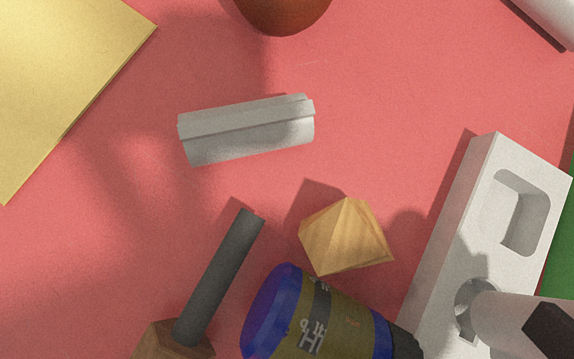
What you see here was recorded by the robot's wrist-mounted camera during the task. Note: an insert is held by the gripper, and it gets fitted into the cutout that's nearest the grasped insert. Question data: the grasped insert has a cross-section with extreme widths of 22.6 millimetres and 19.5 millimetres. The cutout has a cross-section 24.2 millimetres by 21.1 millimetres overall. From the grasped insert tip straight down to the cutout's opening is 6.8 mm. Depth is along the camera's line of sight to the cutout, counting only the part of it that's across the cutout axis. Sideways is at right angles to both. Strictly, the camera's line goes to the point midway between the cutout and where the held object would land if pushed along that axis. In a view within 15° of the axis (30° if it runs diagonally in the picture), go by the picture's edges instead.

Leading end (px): (494, 319)
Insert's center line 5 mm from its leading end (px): (507, 322)
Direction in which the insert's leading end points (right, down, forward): [-0.14, 0.28, 0.95]
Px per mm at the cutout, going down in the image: 2.6
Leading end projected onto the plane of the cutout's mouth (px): (478, 311)
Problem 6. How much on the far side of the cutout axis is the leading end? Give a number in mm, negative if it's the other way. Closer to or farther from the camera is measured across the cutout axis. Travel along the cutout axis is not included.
-0.1
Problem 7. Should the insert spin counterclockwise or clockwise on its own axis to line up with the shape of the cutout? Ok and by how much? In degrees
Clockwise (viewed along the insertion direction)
Clockwise, 15.4°
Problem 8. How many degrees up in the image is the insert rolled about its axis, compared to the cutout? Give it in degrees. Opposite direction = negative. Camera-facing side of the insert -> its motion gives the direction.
-15.4
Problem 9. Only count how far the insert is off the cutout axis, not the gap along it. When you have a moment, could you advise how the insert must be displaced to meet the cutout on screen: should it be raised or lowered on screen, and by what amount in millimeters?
Raised, 1.9 mm
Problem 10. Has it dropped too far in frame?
Yes
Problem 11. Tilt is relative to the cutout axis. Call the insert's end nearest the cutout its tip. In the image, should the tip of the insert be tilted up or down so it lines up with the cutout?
up
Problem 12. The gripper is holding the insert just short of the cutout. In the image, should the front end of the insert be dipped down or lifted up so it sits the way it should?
up
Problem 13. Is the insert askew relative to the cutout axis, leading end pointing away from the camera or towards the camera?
Away
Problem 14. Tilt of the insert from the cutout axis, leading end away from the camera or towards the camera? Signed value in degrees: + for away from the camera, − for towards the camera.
5.6
